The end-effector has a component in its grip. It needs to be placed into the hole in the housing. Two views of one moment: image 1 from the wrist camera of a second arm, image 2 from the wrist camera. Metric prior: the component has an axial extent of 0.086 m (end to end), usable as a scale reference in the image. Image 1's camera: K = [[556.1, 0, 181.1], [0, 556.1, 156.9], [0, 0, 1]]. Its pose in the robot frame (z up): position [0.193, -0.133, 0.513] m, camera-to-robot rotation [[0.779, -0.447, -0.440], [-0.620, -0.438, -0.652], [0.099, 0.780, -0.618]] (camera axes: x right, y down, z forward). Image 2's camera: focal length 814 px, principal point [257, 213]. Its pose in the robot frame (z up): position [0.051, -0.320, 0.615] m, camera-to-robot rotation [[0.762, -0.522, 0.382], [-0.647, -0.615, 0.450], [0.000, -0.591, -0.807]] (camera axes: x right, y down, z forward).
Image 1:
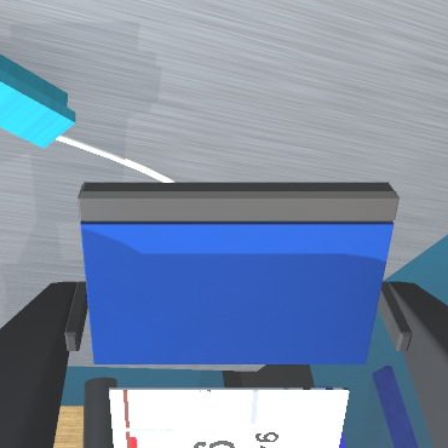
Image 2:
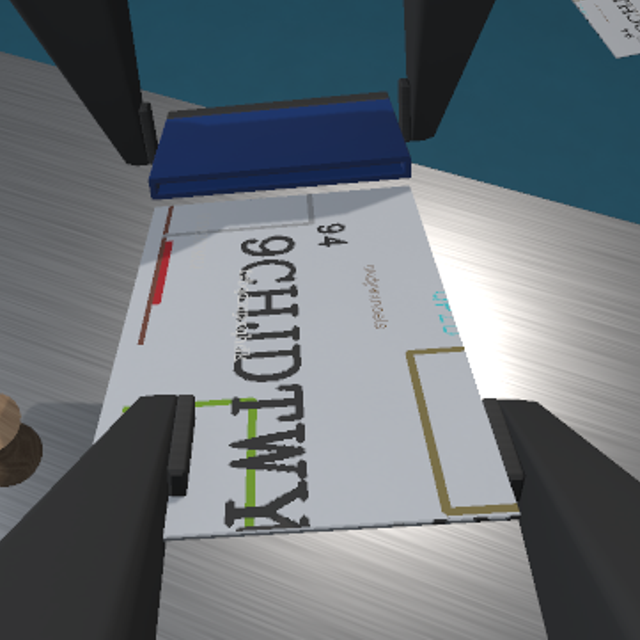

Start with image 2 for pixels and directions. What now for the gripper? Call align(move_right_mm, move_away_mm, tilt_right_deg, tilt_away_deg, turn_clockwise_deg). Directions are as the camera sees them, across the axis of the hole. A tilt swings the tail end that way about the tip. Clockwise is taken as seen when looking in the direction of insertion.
align(-0.4, 0.4, 0, 0, 0)
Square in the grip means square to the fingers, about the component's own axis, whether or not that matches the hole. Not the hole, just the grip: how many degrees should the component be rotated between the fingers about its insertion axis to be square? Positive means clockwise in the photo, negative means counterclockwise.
6°
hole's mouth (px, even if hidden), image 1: [229, 354]
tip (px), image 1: [229, 389]
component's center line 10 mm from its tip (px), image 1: [227, 419]
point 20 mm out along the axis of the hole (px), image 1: [225, 417]
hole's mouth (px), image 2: [279, 178]
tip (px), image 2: [281, 197]
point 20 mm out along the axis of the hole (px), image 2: [280, 222]
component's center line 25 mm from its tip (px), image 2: [282, 260]
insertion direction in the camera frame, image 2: [0.01, -0.48, 0.88]
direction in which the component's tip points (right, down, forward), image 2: [0.01, -0.48, 0.88]
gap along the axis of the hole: 10.1 mm
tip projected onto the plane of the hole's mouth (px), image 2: [280, 176]
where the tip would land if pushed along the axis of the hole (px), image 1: [230, 355]
